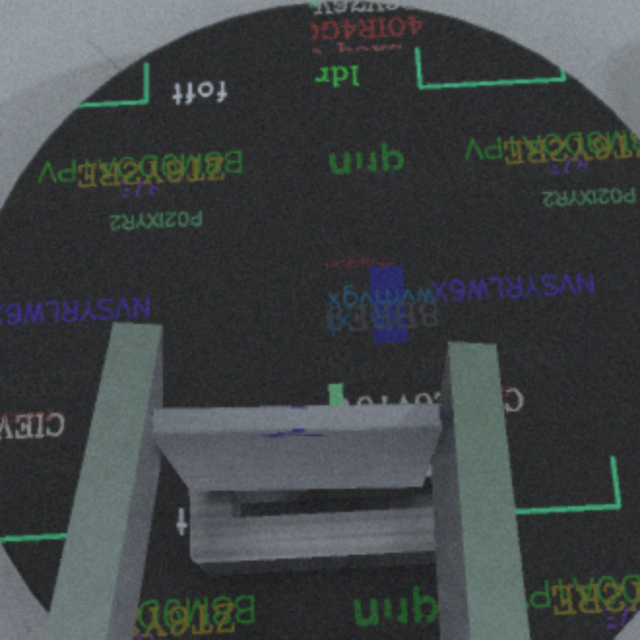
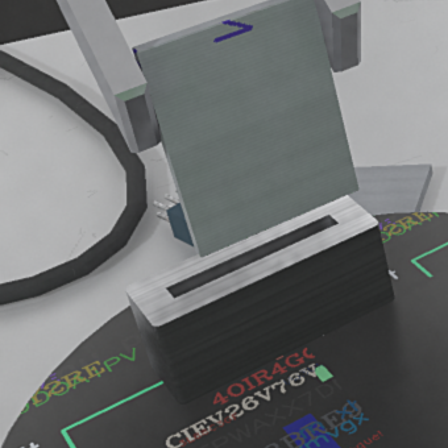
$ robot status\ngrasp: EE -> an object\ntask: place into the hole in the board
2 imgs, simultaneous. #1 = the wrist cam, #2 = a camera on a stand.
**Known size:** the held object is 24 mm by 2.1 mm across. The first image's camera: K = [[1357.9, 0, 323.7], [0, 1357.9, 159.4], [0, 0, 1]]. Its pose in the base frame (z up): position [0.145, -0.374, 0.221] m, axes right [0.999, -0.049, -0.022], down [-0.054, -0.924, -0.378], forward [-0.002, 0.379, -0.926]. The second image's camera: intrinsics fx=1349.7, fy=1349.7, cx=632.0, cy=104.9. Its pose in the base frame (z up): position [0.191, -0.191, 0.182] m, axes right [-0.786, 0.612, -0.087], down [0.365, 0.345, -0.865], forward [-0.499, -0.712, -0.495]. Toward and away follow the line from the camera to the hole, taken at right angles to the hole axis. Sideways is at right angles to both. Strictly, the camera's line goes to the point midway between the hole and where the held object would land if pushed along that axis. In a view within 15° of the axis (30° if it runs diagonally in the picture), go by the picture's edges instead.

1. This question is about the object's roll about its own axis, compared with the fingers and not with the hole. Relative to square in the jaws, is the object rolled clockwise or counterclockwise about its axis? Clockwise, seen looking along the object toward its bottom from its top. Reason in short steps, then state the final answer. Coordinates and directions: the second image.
Across its bottom, its midline runs from (198, 255) to (356, 187)
Square in the fingers, that would run from (196, 252) to (358, 190)
So it's rolled about 4° counterclockwise
So: Counterclockwise
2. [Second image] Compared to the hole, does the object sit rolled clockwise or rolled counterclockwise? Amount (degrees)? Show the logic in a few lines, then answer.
Across its bottom, its midline runs from (198, 255) to (356, 187)
Matched to the hole, that would run from (199, 256) to (355, 186)
So it's rolled about 2° clockwise
So: 2 deg clockwise
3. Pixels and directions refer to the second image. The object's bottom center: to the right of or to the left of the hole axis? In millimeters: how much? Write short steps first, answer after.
Bottom at (279, 220), hole at (254, 254)
Gap along the axis ≈ 4.4 mm
Pushed straight in, it lands at (286, 245)
Its miss has a component of 33.1 px right
Scale that way ≈ 7.29 px/mm
Offset = 33.1 / 7.29 = 4.5 mm
So: 4.5 mm right
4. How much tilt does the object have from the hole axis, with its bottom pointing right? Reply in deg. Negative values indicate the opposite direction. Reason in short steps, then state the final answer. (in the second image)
Bottom at (279, 220)
30 mm back along its center line: (228, 31)
If it were straight, that would be at (230, 31)
The difference has a component of 1.8 px left
At about 7.95 px/mm, that's 1.8 / 7.95 = 0.2 mm
Its top leans asin(0.2 / 30) = 0° that way
So: 0
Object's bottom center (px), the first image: (306, 479)
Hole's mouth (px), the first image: (349, 495)
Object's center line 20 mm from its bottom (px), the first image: (300, 444)
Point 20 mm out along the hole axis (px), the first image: (347, 463)
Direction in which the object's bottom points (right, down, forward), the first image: [0.02, 0.37, 0.93]
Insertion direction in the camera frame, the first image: [0.02, 0.38, 0.93]
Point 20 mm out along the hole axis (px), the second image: (221, 134)
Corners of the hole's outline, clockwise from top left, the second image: (165, 287), (329, 214), (339, 223), (174, 298)
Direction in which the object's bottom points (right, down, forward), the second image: [0.10, 0.86, 0.50]
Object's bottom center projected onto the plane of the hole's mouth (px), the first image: (307, 485)
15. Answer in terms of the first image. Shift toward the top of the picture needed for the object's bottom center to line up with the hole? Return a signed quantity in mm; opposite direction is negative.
-1.1
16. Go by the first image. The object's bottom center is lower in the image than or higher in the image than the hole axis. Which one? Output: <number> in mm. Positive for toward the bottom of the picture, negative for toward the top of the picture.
-1.1
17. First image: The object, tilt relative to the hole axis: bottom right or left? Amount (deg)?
0 deg
